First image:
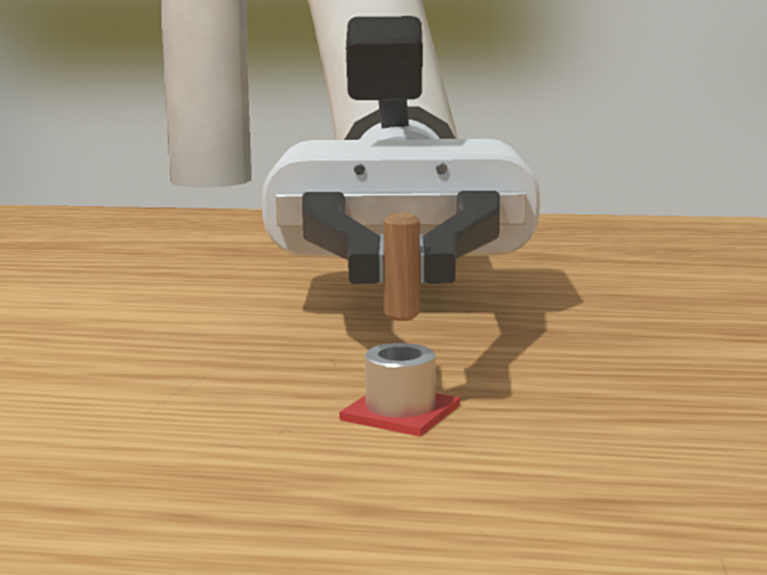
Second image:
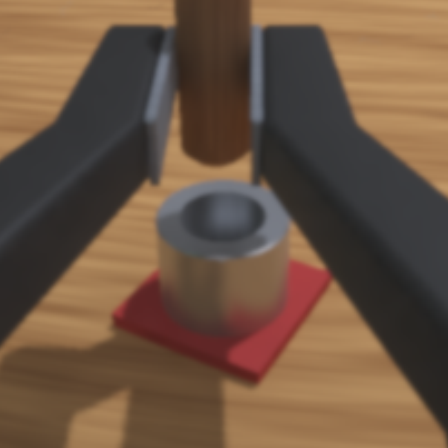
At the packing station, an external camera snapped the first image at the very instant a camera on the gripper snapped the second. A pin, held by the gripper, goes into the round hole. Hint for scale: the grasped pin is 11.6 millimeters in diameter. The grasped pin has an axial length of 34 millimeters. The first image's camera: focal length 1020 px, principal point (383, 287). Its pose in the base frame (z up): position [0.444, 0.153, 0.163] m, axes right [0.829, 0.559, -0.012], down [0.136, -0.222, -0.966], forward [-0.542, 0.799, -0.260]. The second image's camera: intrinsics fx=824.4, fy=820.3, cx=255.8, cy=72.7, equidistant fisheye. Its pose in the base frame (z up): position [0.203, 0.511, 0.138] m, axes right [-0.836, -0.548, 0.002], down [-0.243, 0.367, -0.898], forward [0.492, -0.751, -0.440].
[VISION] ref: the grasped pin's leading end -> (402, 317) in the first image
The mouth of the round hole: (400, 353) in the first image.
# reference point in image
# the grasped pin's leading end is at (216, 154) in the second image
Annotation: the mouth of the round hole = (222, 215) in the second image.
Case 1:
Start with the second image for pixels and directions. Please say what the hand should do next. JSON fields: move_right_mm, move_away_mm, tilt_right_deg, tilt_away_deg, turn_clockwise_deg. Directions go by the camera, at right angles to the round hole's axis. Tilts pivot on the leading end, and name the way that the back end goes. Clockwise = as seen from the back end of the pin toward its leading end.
{"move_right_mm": 0.7, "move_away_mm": -0.1, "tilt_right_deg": 0, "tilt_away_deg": 0, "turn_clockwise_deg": 0}
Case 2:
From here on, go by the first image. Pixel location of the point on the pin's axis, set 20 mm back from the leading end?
(401, 257)
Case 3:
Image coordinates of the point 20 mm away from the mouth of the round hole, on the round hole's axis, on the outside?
(399, 294)
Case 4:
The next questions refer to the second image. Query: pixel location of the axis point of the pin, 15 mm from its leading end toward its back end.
(214, 71)
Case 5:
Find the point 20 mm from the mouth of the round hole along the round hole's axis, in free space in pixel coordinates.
(220, 113)
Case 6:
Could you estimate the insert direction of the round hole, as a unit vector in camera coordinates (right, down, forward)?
[0.00, 0.90, 0.44]
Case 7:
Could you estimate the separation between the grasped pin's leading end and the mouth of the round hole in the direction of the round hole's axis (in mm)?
12.3
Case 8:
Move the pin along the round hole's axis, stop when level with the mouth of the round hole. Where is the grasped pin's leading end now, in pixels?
(218, 215)
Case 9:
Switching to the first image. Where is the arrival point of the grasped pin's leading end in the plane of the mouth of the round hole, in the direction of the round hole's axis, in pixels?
(402, 353)
